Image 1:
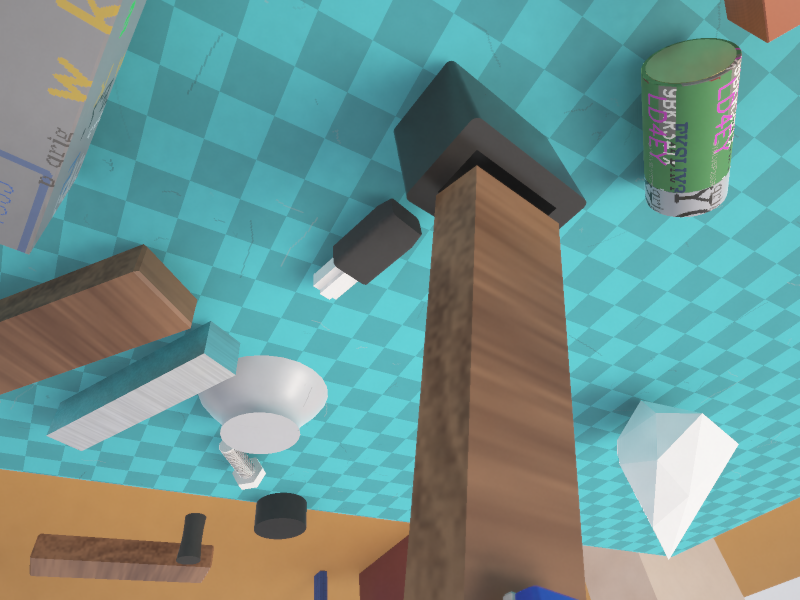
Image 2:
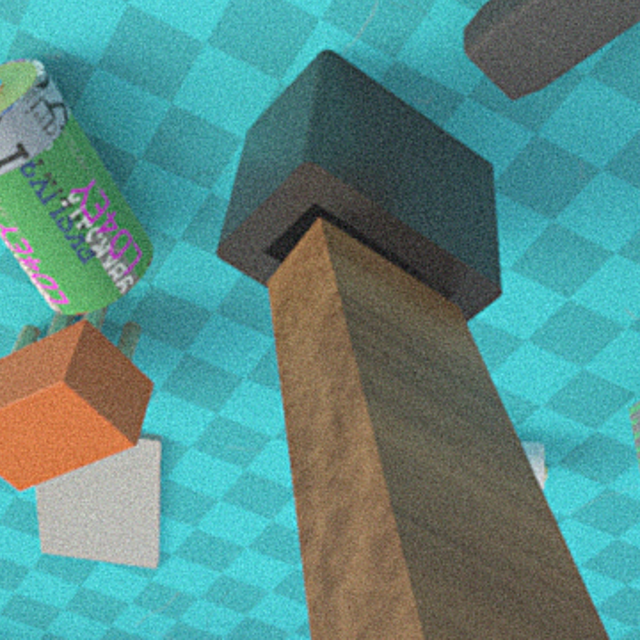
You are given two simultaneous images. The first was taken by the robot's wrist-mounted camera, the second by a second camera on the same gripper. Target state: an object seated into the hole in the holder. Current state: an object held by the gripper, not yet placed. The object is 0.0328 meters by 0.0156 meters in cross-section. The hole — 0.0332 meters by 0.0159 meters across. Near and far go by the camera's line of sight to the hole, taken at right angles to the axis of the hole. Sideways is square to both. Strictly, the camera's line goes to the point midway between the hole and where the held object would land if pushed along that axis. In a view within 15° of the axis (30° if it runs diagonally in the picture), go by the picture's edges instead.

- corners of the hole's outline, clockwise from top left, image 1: (476,149), (556,208), (517,243), (437,192)
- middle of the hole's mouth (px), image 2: (359,273)
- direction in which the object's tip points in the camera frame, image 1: [0.10, -0.86, 0.51]

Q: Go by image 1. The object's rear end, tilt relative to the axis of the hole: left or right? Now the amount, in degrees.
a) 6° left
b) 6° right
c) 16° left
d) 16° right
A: c

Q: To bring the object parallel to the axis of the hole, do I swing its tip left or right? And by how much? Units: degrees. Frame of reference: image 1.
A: left, 16°
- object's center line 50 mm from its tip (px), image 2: (416,468)
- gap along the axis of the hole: 0.0041 m
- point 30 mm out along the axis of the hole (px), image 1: (527,269)
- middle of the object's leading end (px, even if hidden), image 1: (498,206)
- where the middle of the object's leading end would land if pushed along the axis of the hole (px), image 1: (495,198)
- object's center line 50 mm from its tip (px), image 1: (498,371)

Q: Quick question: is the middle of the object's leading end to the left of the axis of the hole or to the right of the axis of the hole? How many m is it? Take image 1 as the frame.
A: left, 0.0007 m

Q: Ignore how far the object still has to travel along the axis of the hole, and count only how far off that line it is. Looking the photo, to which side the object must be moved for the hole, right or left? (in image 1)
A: Right
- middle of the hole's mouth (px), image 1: (498,200)
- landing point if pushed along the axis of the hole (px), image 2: (365,276)

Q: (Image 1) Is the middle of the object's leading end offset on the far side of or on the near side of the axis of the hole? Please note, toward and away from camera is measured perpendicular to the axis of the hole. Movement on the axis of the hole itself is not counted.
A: near side
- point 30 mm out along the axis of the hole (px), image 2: (348,398)

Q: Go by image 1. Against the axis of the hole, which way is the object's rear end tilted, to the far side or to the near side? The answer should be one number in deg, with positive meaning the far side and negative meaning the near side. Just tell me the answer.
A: 9

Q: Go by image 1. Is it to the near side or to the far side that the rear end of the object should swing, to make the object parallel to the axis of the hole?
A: near side
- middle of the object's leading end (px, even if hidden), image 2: (364,292)
